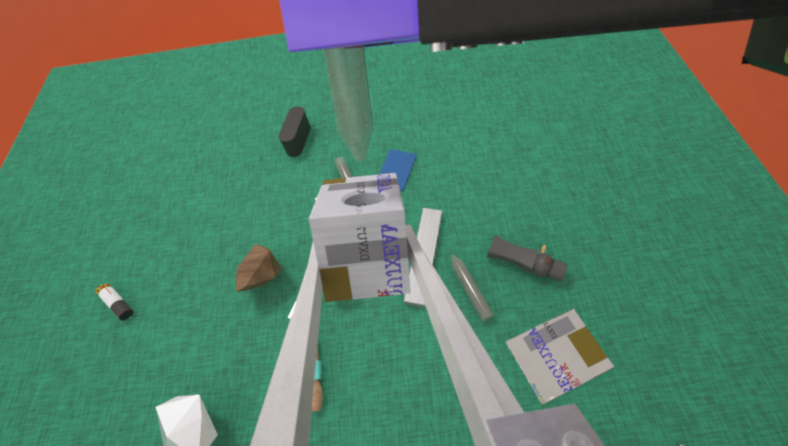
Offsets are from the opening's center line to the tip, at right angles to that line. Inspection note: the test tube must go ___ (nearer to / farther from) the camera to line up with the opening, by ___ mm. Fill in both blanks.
Nearer to, 12.7 mm
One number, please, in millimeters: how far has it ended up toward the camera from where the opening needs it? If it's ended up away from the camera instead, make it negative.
-12.7 mm
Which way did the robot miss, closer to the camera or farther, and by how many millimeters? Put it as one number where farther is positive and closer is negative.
+12.7 mm
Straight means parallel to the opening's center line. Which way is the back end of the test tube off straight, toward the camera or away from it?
Toward the camera, by 8°.
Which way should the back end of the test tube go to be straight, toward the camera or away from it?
Away from the camera, by 8°.
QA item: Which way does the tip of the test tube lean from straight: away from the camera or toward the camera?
The tip leans 8° away from the camera.
